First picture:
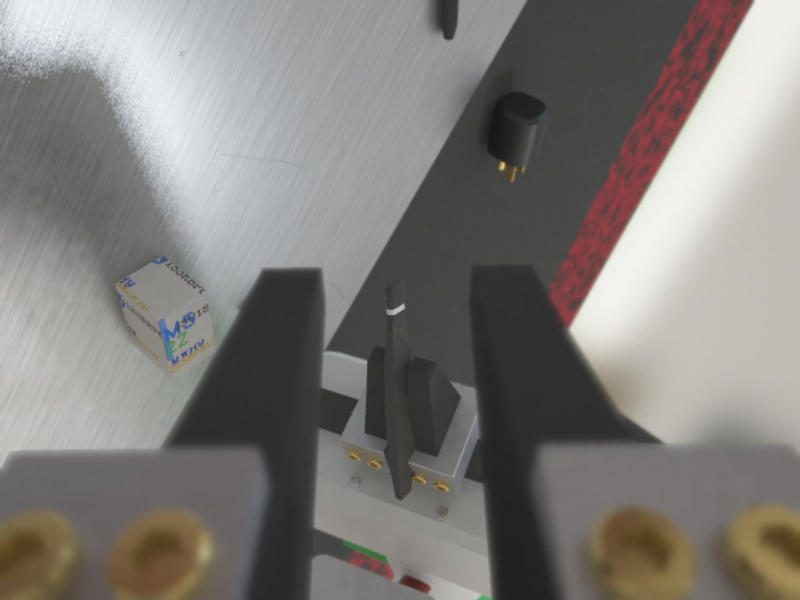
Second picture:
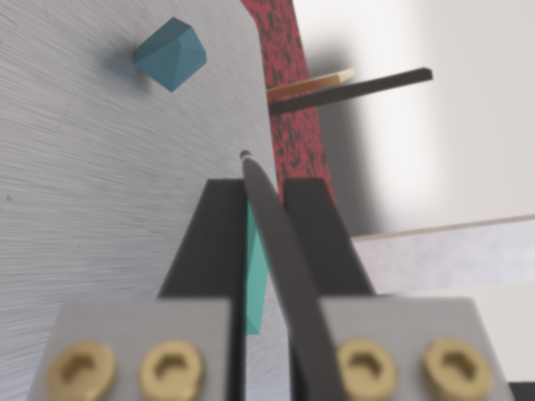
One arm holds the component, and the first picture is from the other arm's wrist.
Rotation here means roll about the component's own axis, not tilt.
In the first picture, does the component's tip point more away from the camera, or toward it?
Toward
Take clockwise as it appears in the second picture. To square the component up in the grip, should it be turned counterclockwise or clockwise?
Clockwise
